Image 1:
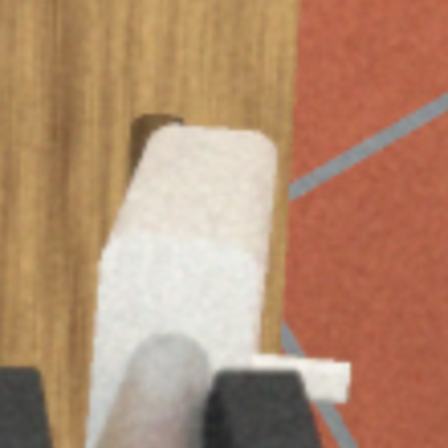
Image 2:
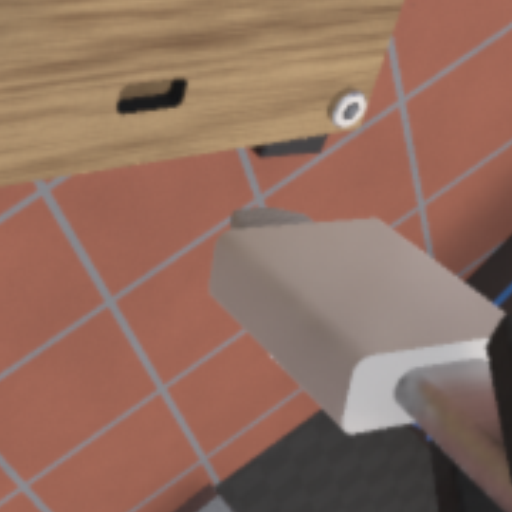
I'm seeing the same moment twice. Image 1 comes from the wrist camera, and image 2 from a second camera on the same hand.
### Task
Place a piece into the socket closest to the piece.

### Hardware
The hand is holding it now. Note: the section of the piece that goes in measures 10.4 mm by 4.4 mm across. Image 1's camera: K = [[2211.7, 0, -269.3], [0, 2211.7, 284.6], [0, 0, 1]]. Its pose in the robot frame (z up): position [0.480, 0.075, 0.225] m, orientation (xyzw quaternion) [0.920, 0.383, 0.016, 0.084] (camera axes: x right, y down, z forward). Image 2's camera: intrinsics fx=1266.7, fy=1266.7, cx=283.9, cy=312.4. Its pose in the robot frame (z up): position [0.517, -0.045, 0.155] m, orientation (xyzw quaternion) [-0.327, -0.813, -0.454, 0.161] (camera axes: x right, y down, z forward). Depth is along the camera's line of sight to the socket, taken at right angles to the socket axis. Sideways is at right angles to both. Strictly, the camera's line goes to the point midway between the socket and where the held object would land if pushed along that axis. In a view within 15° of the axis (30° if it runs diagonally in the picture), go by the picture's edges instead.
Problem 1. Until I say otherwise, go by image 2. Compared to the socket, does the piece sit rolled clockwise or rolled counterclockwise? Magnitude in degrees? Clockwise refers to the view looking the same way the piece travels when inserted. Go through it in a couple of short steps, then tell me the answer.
Across its tip, its midline runs from (250, 227) to (254, 208)
Matched to the socket, that would run from (251, 227) to (253, 208)
So it's rolled about 2° clockwise
Answer: 2 degrees clockwise
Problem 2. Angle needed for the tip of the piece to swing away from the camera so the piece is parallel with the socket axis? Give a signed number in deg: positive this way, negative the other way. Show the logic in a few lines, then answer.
If it were straight, the piece would be seen about 53° from end-on
It's seen about 39° from end-on
Its rear end leans 53 - 39 = 14° toward the camera, so its tip points away from the camera
Answer: -14
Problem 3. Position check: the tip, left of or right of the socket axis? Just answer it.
left
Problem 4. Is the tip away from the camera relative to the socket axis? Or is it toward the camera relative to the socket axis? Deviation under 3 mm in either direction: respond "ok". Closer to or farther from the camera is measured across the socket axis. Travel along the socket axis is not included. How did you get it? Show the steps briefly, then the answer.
Tip at (252, 218), socket at (152, 96)
Gap along the axis ≈ 27.0 mm
Pushed straight in, it lands at (141, 96)
Its miss has a component of 7.4 px toward the camera
Scale that way ≈ 5.32 px/mm
Offset = 7.4 / 5.32 = 1.4 mm
Answer: ok
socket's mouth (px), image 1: (155, 177)
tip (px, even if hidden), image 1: (209, 245)
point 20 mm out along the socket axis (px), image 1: (196, 208)
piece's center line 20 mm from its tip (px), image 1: (189, 327)
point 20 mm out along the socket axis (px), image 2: (233, 183)
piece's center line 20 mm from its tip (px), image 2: (340, 293)
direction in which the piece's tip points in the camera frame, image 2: [-0.50, -0.47, 0.73]
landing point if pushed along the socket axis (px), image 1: (152, 198)
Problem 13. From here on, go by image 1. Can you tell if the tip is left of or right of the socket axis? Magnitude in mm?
0.2 mm left
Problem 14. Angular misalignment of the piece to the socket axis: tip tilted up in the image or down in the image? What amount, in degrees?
7 degrees up
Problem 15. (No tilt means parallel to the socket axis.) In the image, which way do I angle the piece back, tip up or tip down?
Tip down
